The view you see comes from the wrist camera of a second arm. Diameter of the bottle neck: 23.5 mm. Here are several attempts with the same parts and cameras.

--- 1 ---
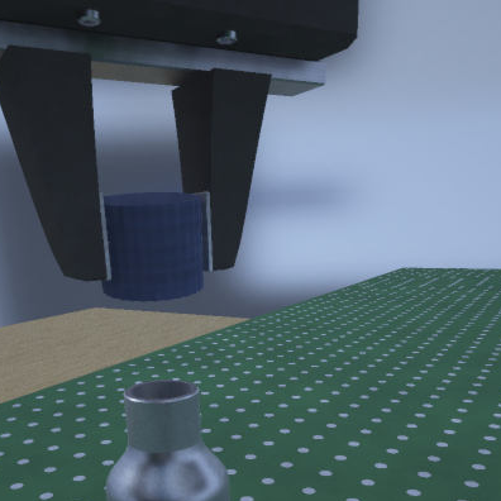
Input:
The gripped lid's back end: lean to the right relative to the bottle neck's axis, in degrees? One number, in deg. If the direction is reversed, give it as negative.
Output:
0

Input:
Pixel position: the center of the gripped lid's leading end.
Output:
[153, 287]

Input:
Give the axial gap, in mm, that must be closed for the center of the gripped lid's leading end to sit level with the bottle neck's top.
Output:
31 mm

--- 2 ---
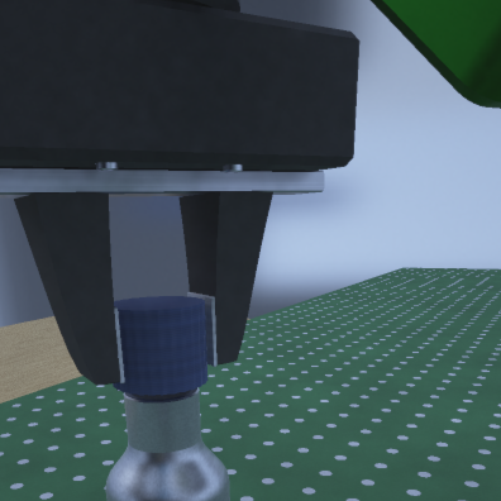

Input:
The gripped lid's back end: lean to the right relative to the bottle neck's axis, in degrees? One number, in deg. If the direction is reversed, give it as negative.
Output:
0

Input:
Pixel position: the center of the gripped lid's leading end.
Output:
[160, 381]

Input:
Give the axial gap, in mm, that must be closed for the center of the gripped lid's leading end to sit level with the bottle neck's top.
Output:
3 mm

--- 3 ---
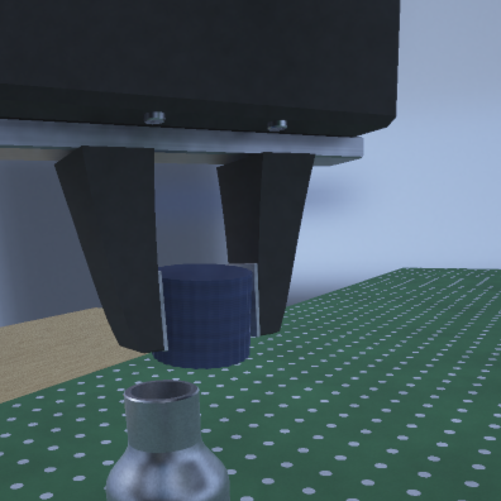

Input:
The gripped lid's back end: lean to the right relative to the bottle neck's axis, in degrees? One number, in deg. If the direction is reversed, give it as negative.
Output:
2

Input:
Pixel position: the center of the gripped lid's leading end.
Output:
[201, 353]

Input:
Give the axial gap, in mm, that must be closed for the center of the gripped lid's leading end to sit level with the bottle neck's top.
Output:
12 mm

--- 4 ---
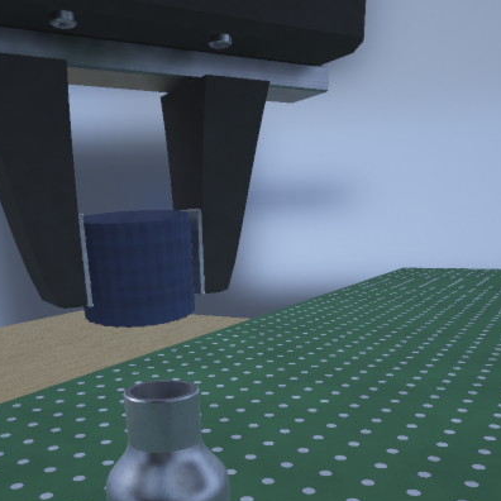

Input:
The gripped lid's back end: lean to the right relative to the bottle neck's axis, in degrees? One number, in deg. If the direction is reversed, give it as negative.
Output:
-1

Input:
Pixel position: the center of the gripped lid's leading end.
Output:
[140, 311]

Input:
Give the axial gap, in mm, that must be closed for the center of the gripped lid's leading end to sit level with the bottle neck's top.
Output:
27 mm
